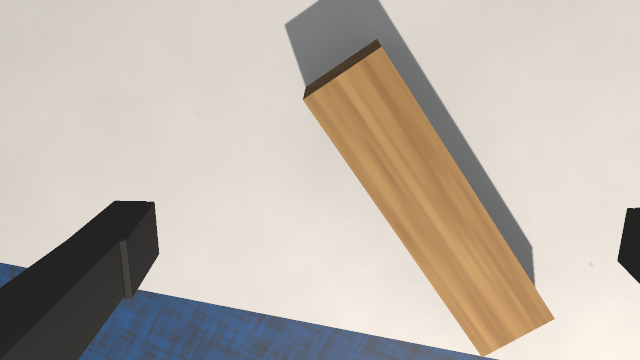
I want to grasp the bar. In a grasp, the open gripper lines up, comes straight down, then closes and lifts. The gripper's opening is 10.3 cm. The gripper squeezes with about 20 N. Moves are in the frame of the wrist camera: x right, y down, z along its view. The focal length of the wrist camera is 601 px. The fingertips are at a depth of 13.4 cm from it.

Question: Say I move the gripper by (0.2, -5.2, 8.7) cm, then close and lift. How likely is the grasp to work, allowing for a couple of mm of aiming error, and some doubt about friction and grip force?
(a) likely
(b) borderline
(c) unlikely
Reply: c

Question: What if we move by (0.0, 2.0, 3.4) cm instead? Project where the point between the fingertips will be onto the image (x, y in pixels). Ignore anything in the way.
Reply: (373, 293)

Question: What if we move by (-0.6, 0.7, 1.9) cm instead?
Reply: (357, 252)

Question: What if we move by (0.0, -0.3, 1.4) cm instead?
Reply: (381, 216)

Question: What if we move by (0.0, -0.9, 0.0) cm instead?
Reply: (387, 189)
